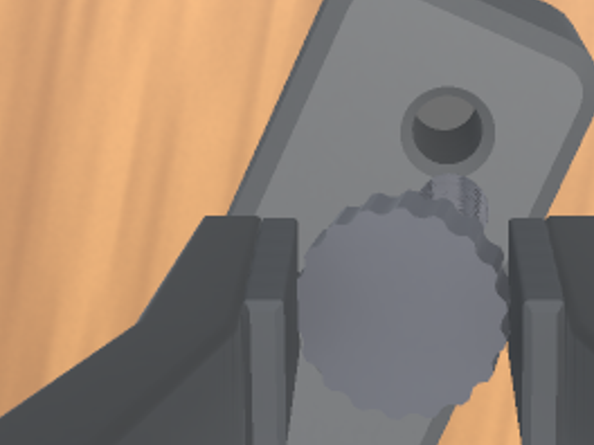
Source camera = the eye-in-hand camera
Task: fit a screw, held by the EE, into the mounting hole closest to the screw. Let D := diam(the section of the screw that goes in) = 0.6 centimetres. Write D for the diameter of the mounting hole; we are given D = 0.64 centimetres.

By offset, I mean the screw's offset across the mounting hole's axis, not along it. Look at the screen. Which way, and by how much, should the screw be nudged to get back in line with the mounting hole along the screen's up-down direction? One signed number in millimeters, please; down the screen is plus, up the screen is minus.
-1.5 mm
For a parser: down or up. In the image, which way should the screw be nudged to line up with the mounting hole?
up
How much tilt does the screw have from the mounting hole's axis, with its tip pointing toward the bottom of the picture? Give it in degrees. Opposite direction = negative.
-0.3
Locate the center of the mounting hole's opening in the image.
[447, 133]
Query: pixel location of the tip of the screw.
[452, 208]
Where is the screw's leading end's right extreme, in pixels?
[489, 210]
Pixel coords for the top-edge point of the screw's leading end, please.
[452, 172]
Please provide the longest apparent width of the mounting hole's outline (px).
71
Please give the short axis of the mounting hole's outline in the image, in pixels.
69
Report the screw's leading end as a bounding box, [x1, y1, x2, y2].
[416, 173, 488, 243]
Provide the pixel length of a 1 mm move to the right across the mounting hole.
11.1
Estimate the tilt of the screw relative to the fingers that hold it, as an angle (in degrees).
11.0
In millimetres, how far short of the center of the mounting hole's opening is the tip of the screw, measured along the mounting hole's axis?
Hard to tell from nearly end-on: roughly 5 to 21 mm. A look from the side would settle it.
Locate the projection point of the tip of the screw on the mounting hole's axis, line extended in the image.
[454, 190]
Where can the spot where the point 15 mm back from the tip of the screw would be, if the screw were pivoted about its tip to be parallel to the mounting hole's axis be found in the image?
[459, 271]
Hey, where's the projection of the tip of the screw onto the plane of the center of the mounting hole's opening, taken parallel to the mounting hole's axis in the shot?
[446, 149]
